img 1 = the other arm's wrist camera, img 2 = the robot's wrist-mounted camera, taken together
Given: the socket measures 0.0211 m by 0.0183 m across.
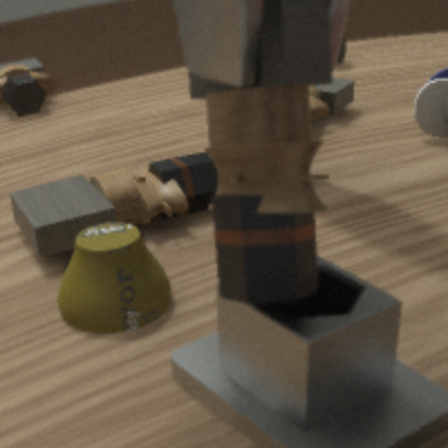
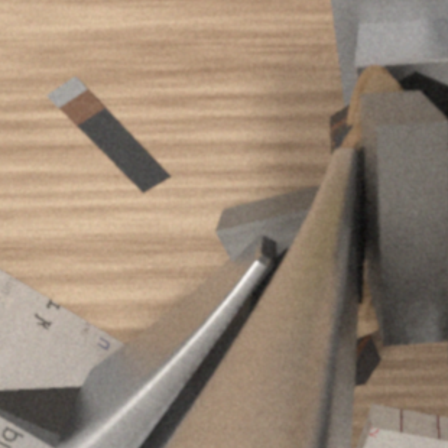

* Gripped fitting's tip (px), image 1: (269, 294)
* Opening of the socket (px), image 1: (308, 290)
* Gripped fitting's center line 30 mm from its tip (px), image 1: (259, 130)
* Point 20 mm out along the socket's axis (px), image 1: (311, 195)
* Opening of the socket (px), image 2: (419, 120)
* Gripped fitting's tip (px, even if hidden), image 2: (368, 135)
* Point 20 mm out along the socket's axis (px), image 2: (421, 175)
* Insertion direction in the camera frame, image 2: [0.02, -0.55, 0.83]
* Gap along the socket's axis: 3.2 mm
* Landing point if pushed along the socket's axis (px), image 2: (369, 127)
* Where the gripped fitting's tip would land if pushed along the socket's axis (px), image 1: (269, 310)

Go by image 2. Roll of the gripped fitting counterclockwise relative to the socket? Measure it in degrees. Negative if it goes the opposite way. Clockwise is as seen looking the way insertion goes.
-4

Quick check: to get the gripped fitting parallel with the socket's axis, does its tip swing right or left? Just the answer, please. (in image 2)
Right

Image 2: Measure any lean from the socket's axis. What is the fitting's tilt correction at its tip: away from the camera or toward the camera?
The tip needs 18° toward the camera.

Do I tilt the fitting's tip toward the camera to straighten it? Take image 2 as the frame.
Yes.

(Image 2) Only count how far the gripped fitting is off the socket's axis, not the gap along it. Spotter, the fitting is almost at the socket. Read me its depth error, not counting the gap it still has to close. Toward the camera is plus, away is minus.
-1.9 mm

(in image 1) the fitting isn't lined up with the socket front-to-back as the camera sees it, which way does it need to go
back, away from the camera

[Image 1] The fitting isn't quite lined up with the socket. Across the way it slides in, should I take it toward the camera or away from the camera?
away
